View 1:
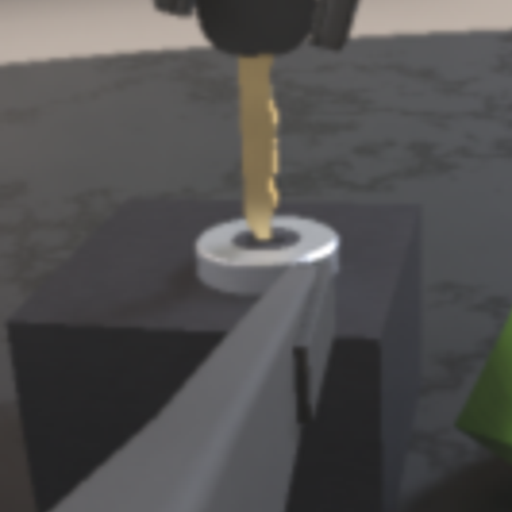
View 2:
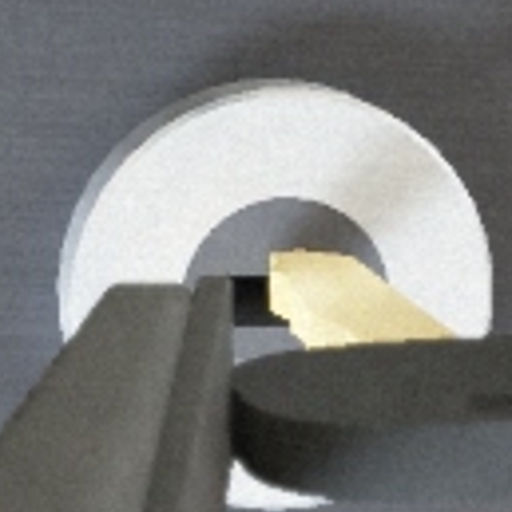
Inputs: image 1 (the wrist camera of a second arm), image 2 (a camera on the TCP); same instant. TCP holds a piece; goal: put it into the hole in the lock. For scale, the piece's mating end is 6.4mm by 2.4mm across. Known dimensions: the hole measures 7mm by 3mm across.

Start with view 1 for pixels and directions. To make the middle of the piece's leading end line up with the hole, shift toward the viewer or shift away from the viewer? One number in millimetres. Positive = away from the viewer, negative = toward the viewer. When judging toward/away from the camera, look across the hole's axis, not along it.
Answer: +2
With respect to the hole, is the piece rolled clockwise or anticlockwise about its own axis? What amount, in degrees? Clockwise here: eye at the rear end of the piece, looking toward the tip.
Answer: Anticlockwise, 5°
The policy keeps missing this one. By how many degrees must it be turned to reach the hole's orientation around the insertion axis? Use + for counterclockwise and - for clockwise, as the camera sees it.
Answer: -5°
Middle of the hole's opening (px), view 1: (266, 238)
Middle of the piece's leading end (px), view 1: (265, 236)
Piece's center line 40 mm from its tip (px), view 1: (257, 9)
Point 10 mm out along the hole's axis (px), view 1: (264, 184)
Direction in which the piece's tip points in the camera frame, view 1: [-0.01, 0.94, 0.35]
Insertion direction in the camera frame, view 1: [-0.01, 0.94, 0.35]
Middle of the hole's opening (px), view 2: (285, 301)
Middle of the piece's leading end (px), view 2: (286, 271)
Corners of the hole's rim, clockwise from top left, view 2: (227, 274), (346, 278), (343, 328), (224, 325)
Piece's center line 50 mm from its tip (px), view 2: (497, 448)
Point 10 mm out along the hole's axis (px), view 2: (319, 330)
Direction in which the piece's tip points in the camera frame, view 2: [-0.23, -0.15, 0.96]
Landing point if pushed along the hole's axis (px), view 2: (282, 268)
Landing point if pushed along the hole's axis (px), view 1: (265, 242)
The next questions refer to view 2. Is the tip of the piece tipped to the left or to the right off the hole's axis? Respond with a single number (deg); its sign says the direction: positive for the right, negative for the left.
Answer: 0
